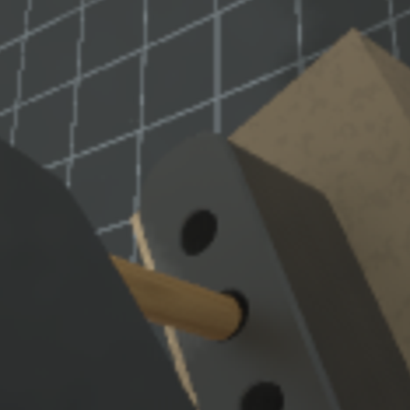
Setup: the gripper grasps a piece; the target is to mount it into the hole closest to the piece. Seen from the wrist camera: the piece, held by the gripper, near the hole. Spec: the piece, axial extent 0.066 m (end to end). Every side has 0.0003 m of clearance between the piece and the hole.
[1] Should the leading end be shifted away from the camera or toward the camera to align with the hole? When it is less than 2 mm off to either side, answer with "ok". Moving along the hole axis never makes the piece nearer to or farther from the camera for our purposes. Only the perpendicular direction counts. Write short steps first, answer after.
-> Leading end at (220,318), hole at (226,314)
Gap along the axis ≈ 0.5 mm
Pushed straight in, it lands at (222,319)
Its miss has a component of 2.0 px away from the camera
Scale that way ≈ 5.2 px/mm
Offset = 2.0 / 5.2 = 0.4 mm
Answer: ok
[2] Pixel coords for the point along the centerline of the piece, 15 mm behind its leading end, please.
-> (153,296)
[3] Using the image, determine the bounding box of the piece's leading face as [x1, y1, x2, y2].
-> [201, 296, 239, 340]
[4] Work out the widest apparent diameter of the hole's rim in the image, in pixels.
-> 51 px
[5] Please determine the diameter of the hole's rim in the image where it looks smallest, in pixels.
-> 37 px
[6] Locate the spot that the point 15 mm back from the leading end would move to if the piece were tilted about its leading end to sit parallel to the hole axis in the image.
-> (148,289)
